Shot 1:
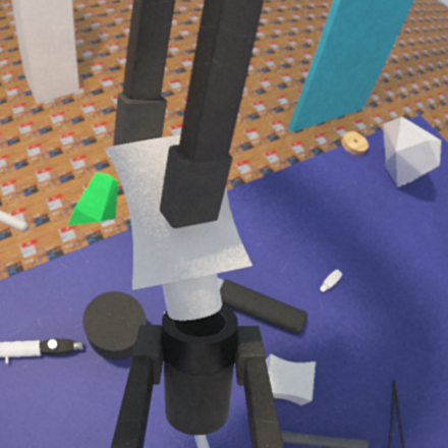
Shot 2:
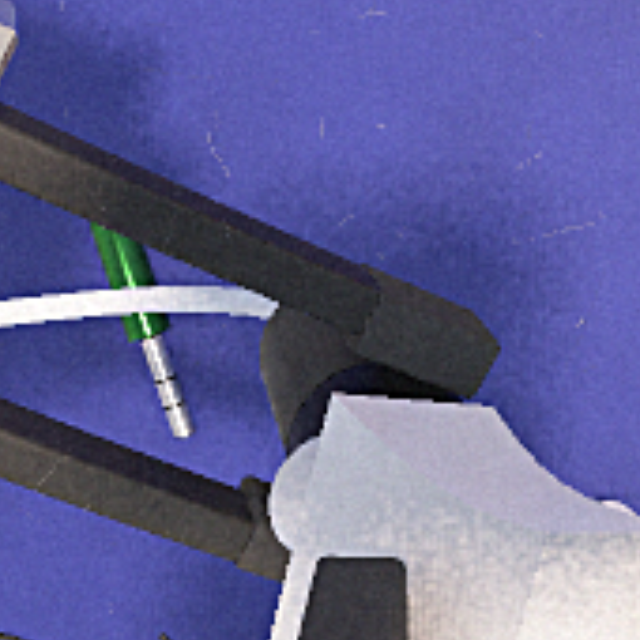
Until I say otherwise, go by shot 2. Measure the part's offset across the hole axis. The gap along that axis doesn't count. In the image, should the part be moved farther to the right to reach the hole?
Yes
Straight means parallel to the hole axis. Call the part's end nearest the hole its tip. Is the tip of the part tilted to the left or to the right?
The tip is tilted to the left.
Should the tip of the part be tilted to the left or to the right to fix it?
The tip should be tilted to the right.
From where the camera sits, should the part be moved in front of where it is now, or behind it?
behind
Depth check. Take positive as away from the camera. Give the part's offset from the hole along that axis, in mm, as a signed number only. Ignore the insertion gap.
-11.6
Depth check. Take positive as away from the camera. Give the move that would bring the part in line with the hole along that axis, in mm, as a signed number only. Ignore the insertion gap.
+11.6
